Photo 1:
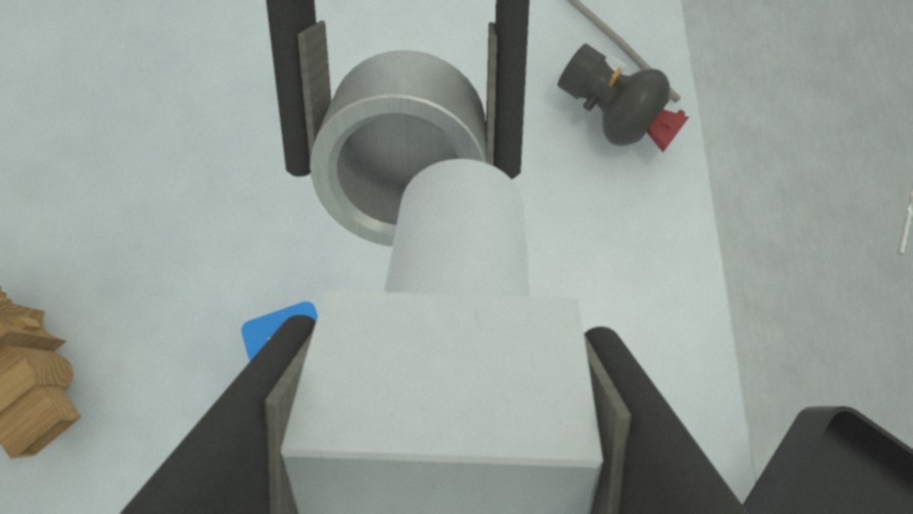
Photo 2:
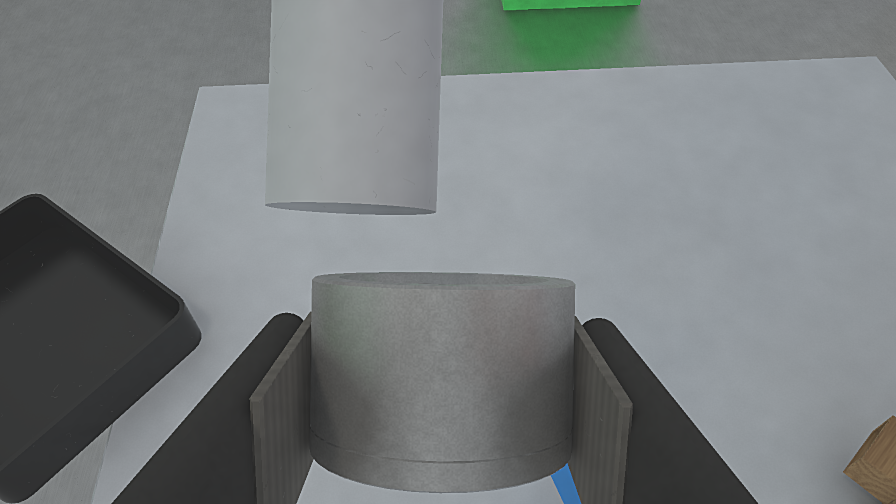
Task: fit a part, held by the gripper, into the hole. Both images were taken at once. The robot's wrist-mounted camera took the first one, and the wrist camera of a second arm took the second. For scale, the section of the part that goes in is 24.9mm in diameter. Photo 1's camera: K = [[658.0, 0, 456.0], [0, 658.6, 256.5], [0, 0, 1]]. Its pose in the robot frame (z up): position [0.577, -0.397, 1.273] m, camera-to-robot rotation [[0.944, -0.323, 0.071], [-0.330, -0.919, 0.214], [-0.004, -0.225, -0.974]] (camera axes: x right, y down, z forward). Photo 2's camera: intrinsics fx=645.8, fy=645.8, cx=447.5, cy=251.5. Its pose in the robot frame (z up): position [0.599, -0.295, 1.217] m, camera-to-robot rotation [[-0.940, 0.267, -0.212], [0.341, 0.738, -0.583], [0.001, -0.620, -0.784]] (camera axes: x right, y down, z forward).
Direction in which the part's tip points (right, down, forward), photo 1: [0.04, -0.63, 0.78]

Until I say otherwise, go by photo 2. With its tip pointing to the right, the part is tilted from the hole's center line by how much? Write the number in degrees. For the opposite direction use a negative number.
-1

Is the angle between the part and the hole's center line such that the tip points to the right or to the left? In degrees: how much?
1° left

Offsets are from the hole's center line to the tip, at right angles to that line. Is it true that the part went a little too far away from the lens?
Yes

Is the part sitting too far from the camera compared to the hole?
Yes
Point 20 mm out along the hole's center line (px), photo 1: [388, 233]
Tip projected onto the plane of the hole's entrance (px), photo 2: [351, 275]
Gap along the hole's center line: 9.8 mm
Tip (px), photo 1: [462, 212]
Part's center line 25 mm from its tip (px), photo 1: [457, 296]

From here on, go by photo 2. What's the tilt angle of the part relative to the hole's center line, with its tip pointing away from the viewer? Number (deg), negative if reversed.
-1
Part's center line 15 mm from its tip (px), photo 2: [355, 108]
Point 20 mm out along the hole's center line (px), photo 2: [446, 140]
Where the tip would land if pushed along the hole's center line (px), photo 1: [463, 187]
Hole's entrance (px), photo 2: [443, 277]
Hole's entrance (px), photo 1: [398, 178]
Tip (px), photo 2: [352, 209]

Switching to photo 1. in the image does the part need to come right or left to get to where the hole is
left

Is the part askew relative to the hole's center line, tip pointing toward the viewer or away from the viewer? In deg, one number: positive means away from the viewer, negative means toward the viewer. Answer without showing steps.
-1
